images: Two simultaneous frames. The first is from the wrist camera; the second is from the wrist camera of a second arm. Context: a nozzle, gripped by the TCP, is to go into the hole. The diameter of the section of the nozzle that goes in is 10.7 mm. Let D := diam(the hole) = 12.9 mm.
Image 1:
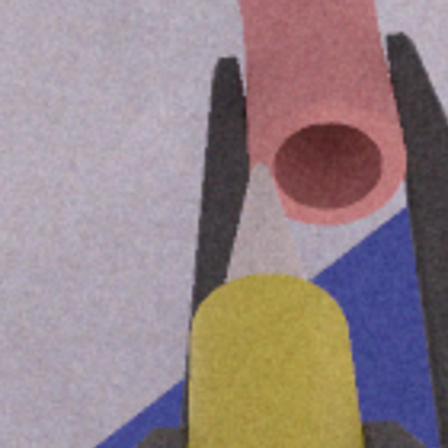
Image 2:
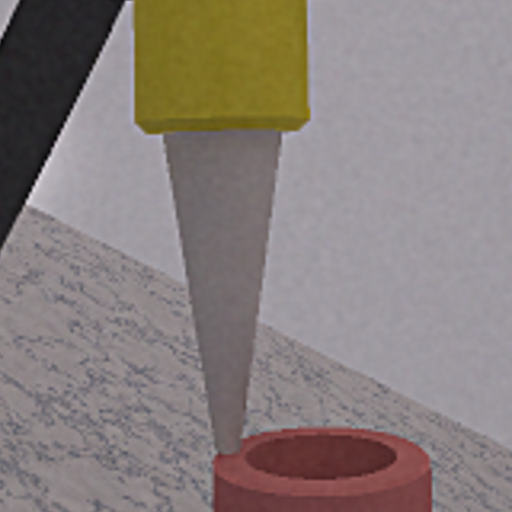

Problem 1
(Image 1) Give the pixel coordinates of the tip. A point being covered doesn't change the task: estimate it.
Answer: (260, 171)

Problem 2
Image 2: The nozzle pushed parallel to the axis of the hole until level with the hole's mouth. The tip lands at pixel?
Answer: (228, 453)

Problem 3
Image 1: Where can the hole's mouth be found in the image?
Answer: (328, 166)

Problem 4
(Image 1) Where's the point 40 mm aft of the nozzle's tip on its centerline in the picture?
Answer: (274, 425)

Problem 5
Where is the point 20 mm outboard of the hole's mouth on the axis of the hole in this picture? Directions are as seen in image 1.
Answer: (343, 288)

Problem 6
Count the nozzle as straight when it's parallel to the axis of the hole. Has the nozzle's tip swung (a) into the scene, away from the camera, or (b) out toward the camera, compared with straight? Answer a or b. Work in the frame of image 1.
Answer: a

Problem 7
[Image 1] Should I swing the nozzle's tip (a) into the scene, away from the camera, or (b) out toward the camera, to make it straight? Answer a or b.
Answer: b

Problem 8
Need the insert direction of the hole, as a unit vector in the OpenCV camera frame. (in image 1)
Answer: [0.03, -0.45, 0.89]

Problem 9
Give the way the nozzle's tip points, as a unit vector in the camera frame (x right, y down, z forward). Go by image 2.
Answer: [0.02, 0.99, -0.11]

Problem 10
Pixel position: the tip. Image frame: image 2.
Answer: (228, 451)

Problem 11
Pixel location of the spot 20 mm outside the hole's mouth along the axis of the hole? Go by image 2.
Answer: (313, 219)

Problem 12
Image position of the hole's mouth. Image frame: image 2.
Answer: (320, 455)

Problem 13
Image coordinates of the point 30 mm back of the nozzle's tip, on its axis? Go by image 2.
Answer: (221, 102)

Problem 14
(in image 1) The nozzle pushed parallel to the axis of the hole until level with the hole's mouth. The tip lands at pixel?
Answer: (260, 170)
